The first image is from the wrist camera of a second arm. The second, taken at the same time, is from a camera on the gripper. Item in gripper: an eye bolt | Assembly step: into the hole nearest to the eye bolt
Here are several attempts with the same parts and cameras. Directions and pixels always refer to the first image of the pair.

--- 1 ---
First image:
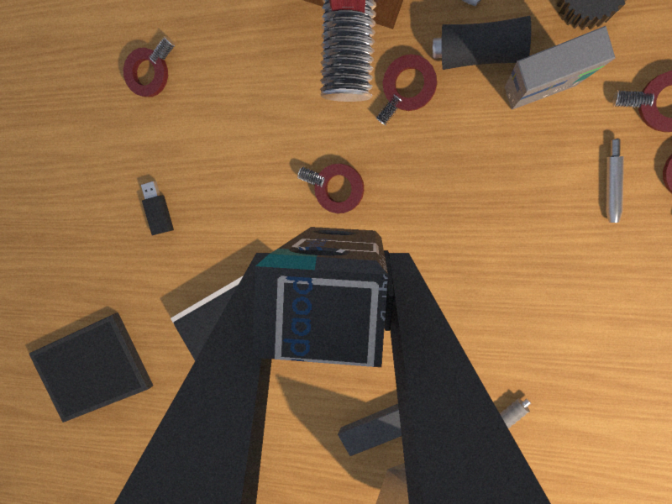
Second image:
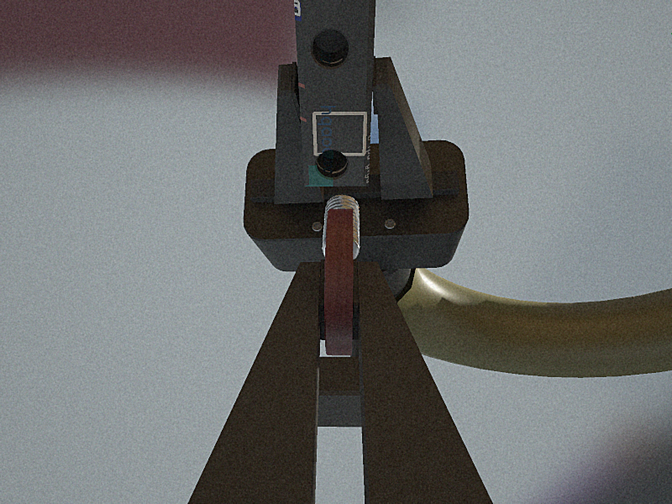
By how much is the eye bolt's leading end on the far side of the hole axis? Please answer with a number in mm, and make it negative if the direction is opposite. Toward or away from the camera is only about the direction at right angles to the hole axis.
2
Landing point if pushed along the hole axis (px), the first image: x=337, y=250
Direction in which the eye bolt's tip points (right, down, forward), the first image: [-0.03, 0.99, 0.14]

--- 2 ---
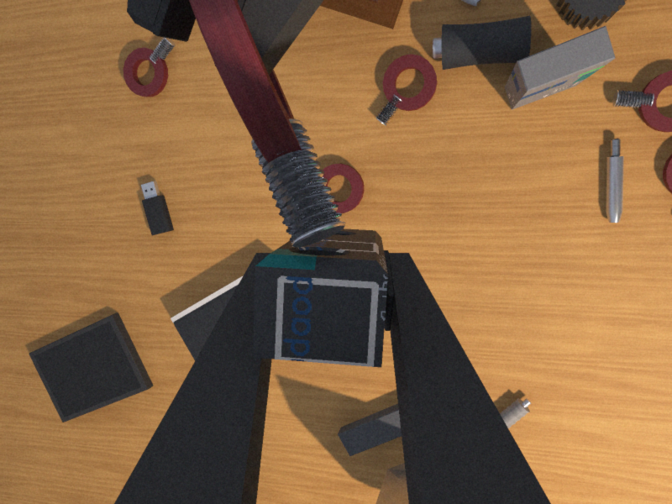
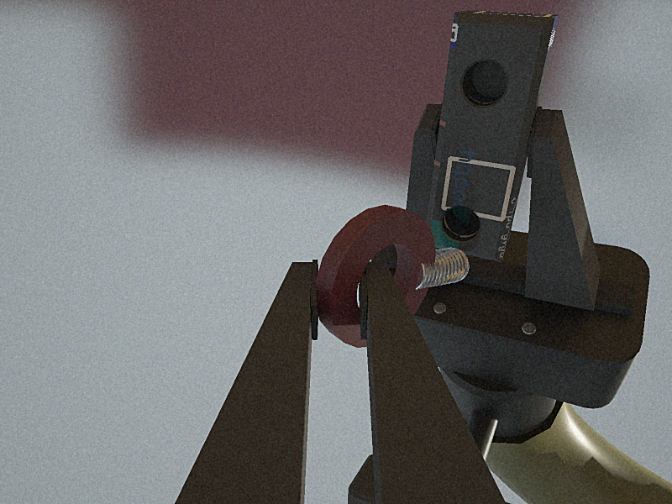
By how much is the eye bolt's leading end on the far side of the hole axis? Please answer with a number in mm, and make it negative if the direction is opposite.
-11
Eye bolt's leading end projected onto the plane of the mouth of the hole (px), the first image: x=318, y=259
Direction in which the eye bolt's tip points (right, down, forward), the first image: [0.38, 0.92, -0.12]
